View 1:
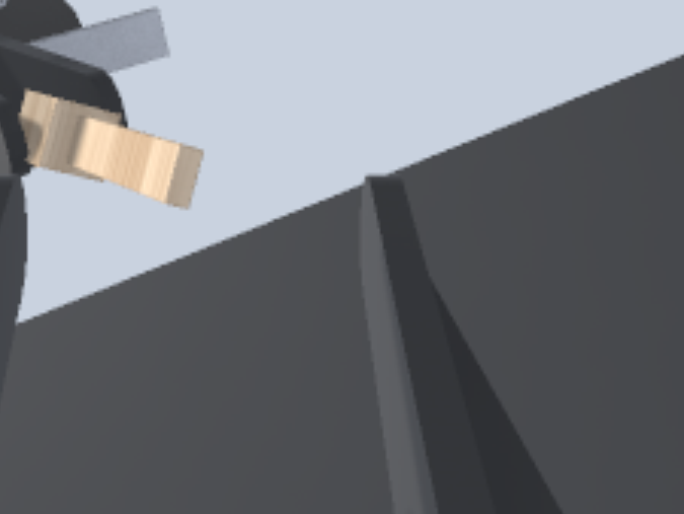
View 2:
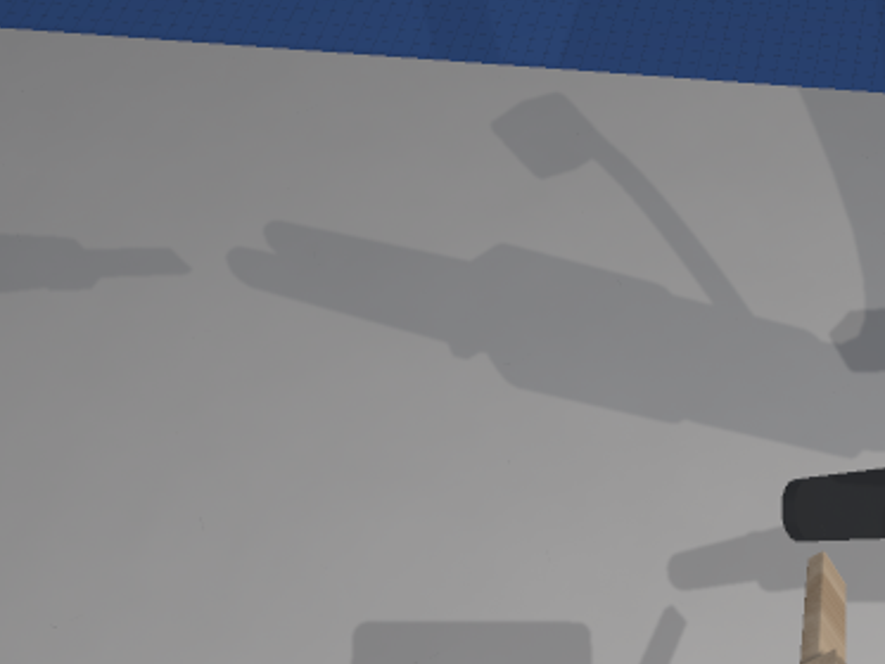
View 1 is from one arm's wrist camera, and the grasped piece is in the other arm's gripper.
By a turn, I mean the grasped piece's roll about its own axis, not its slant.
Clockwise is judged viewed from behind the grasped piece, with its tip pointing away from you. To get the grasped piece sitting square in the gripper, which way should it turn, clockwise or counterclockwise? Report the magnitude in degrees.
Clockwise, 30.2 deg
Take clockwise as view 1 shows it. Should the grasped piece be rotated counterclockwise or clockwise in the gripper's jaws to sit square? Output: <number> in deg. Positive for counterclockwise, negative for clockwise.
30.2
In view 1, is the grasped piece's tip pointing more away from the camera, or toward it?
Toward
